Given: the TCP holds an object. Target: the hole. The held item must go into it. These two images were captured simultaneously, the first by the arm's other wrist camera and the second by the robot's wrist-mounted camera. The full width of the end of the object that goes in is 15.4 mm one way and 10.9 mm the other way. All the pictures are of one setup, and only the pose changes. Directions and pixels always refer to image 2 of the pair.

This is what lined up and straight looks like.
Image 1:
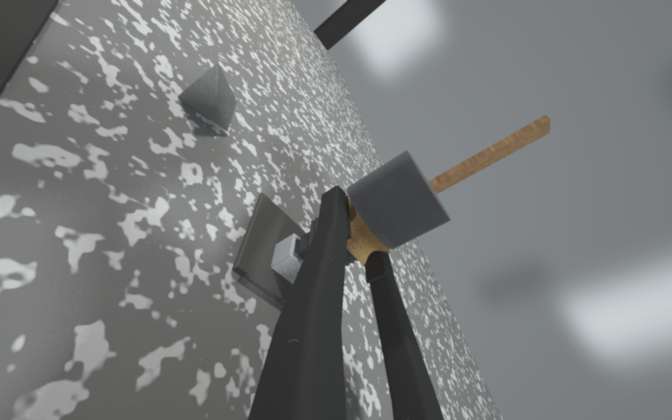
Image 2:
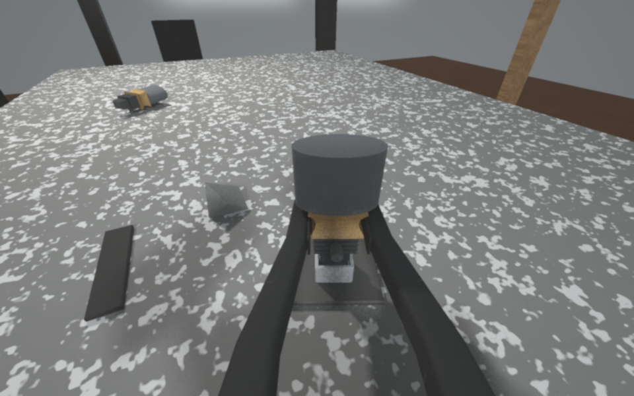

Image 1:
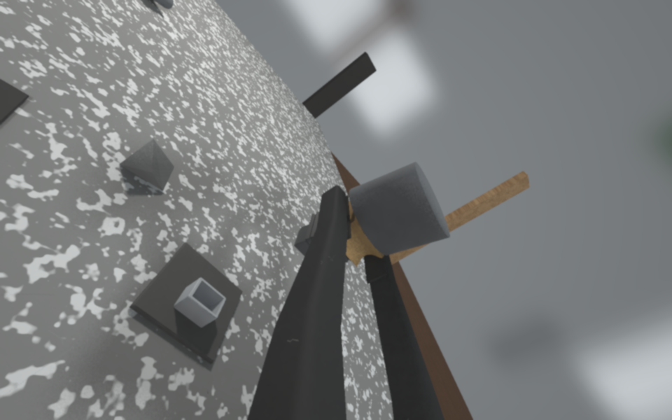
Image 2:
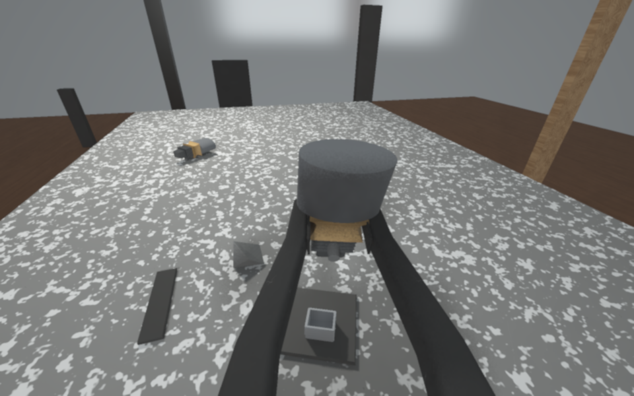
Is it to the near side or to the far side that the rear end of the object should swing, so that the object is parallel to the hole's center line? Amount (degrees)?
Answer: far side, 14 degrees
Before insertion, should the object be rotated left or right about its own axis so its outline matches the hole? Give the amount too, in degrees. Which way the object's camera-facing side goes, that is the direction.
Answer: left, 8 degrees
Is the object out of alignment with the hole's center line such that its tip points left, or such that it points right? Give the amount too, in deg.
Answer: left, 5 degrees
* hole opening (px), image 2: [320, 318]
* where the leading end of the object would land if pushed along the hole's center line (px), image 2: [325, 323]

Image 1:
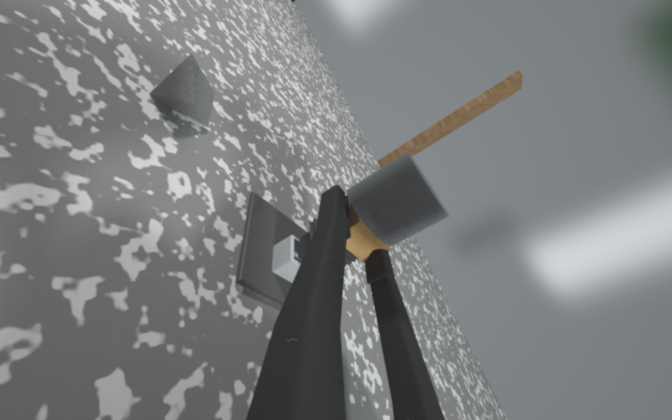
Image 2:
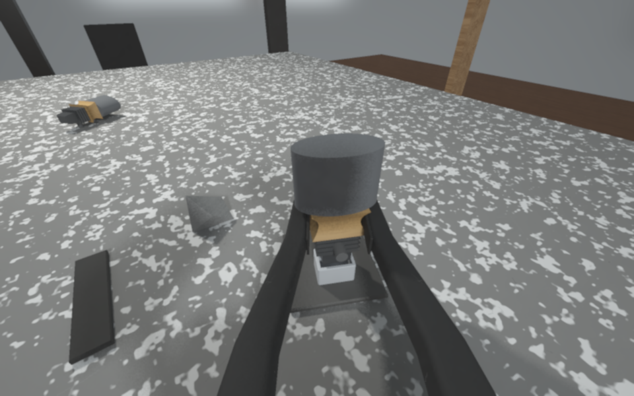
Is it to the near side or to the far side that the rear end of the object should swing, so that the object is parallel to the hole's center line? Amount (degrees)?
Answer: 0 degrees
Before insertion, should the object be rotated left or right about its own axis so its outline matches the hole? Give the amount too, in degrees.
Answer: 0 degrees
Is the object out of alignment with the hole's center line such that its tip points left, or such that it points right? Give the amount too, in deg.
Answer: 0 degrees
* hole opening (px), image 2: [334, 256]
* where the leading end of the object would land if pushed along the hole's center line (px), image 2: [334, 257]

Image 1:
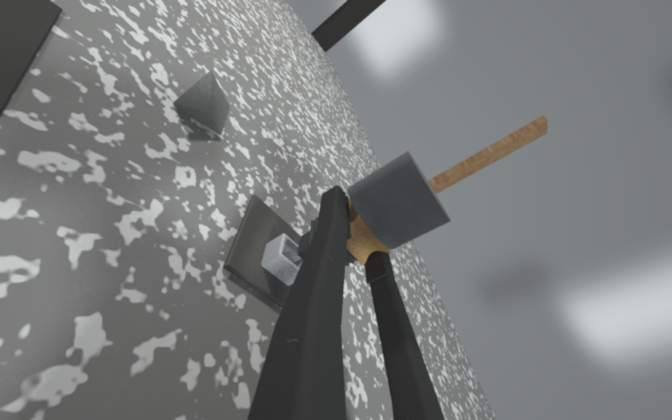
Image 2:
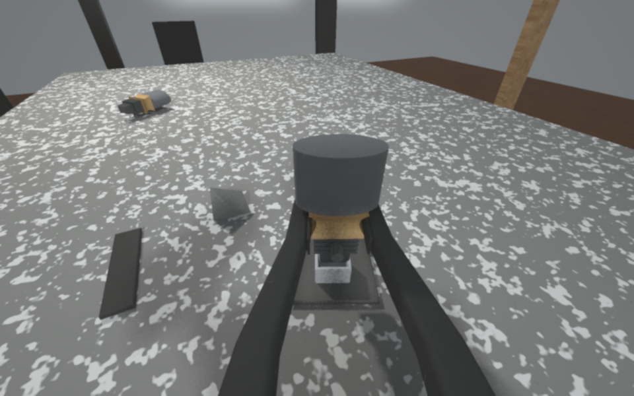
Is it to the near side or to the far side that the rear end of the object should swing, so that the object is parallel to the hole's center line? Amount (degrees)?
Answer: 0 degrees
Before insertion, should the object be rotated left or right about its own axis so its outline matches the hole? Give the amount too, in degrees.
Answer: left, 1 degree
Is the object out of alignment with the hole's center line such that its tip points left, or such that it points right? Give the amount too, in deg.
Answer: 0 degrees
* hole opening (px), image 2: [332, 258]
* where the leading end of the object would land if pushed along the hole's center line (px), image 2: [333, 265]

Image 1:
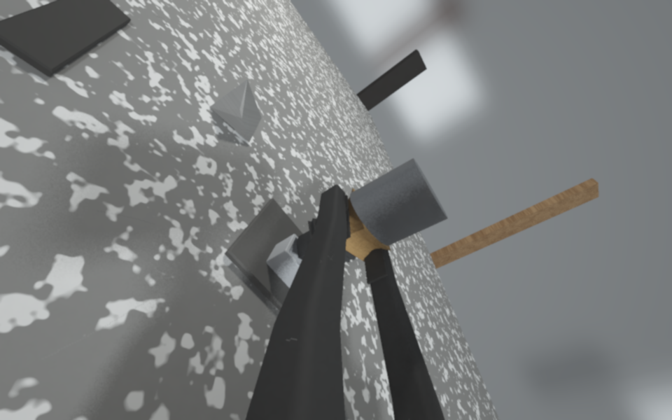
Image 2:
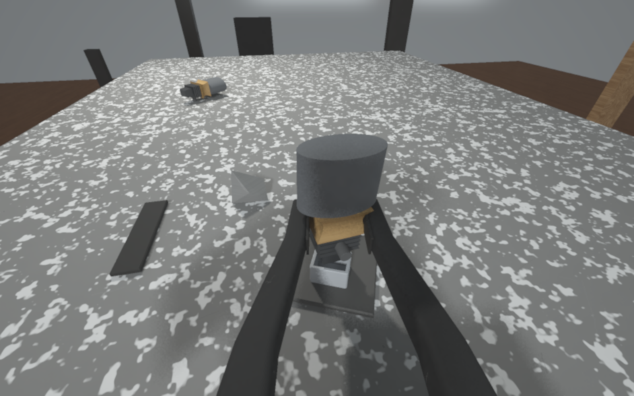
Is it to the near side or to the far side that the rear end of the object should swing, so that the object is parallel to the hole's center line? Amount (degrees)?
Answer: 0 degrees
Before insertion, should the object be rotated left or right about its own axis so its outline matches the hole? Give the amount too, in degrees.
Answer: left, 32 degrees
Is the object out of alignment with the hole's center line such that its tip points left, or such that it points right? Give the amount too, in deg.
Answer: left, 2 degrees
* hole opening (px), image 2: [331, 259]
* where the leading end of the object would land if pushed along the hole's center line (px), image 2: [331, 256]
